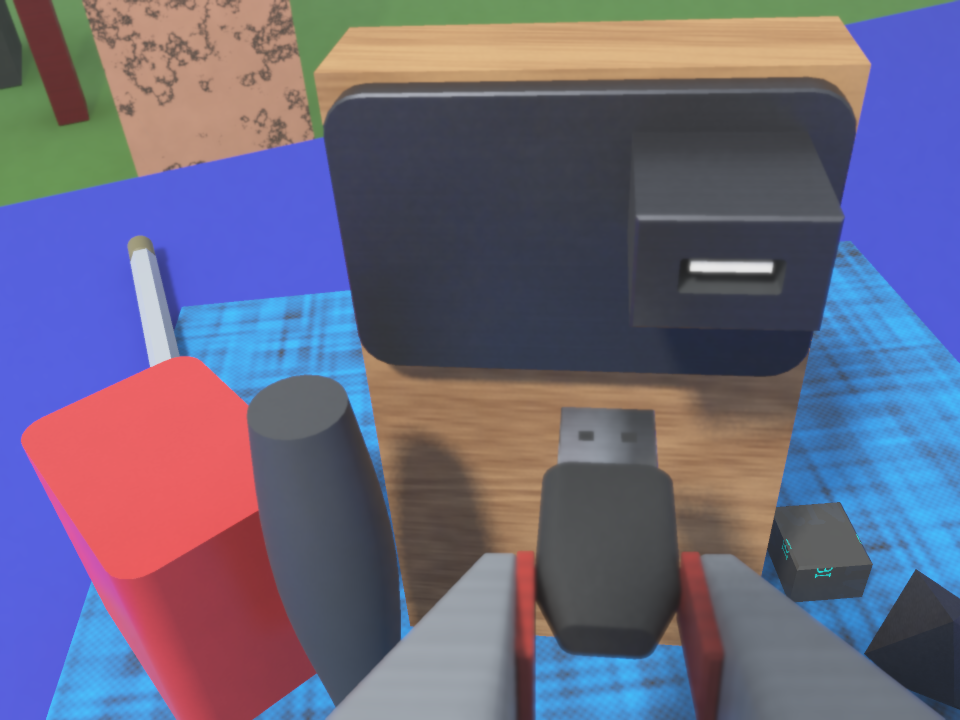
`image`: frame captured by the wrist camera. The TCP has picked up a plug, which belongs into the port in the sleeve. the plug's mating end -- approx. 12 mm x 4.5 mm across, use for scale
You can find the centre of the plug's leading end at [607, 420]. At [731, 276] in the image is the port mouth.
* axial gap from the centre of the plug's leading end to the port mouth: 5.8 mm
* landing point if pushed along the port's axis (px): [607, 392]

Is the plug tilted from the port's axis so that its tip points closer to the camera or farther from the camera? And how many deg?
0.0°

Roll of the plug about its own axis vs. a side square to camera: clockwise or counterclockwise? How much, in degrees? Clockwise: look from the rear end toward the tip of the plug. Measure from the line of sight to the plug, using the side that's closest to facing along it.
1.6° clockwise
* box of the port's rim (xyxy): [677, 258, 787, 294]
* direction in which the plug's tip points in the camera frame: [0.12, -0.61, 0.79]

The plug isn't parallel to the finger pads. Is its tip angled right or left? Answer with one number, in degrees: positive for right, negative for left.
3.9

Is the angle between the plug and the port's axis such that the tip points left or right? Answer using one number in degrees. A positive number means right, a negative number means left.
-0.3

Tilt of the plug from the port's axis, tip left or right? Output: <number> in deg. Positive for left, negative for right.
0.3
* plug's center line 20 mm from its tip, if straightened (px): [605, 537]

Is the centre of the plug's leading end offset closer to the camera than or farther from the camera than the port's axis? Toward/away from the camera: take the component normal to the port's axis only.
farther

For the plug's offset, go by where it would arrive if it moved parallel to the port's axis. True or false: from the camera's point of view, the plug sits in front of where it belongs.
False
